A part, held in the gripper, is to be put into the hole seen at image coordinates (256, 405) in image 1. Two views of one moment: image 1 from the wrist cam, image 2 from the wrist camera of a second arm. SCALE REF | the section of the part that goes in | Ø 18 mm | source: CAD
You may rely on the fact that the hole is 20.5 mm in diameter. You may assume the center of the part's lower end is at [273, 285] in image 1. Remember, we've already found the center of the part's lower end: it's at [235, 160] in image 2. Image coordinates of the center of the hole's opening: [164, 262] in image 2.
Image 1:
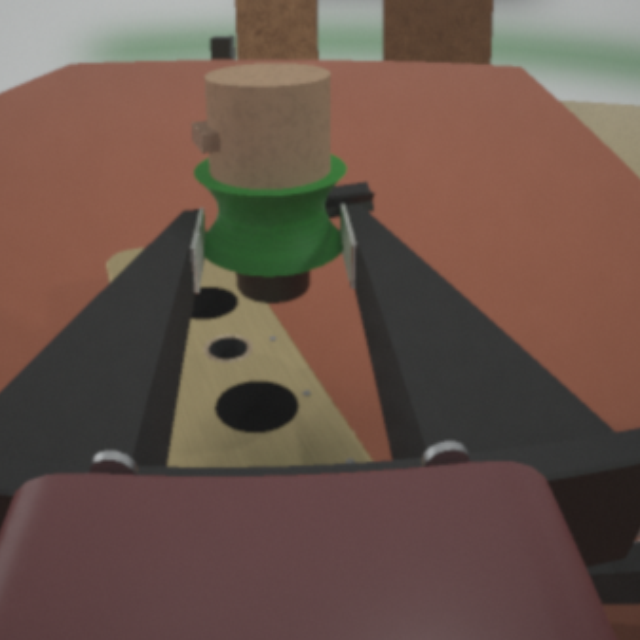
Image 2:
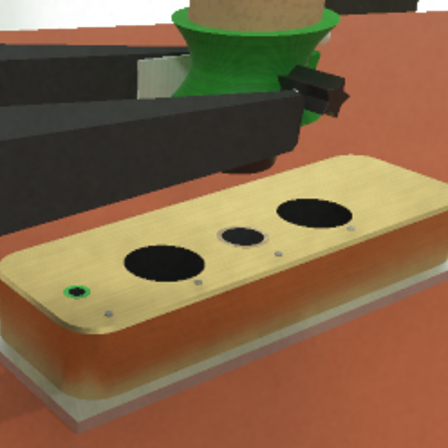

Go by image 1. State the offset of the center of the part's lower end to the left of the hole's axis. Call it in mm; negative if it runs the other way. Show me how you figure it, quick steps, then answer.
Leading end at [273, 285], hole at [256, 405]
Gap along the axis ≈ 26.1 mm
Pushed straight in, it lands at [276, 371]
Its miss has a component of 20.6 px to the right
Scale that way ≈ 3.96 px/mm
Offset = 20.6 / 3.96 = 5.2 mm
Answer: -5.2
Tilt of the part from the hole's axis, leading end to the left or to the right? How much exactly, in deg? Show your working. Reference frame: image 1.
Leading end at [273, 285]
50 mm back along its center line: [267, 80]
If it were straight, that would be at [267, 80]
The difference has a component of 0.0 px to the right
At about 4.65 px/mm, that's 0.0 / 4.65 = 0.0 mm
Its tail end leans asin(0.0 / 50) = 0° that way
Answer: 0 deg
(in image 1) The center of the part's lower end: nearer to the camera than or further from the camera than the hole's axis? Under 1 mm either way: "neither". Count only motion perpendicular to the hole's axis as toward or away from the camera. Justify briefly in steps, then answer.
Image 1: leading end at [273, 285], hole at [256, 405]
Image 2: leading end at [235, 160], hole at [164, 262]
Let g be the gap along the axis, d the offset away from image 1's camera, and s the offset to the right in image 1
s ≈ 5.2 mm
In image 1 it looks 28.7 mm out along the axis: 0.77 g + 0.64 d - 0.01 s = 28.7
In image 2 it looks 14.6 mm across the axis (right is positive): 0.92 d + 0.4 s = 14.6
Solving: g = 26.0 mm, d = 13.6 mm
Answer: further
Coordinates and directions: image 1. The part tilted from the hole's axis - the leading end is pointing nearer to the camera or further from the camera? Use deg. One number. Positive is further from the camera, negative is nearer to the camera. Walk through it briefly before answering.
Leading end at [273, 285]
50 mm back along its center line: [267, 80]
If it were straight, that would be at [267, 80]
The difference has a component of 0.0 px nearer to the camera
At about 0.89 px/mm, that's 0.0 / 0.89 = 0.0 mm
Its tail end leans asin(0.0 / 50) = 0° that way
Answer: 0
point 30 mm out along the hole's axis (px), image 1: [251, 301]
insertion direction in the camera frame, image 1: [0.03, 0.93, 0.36]
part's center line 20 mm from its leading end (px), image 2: [247, 68]
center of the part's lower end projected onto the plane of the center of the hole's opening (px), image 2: [222, 264]
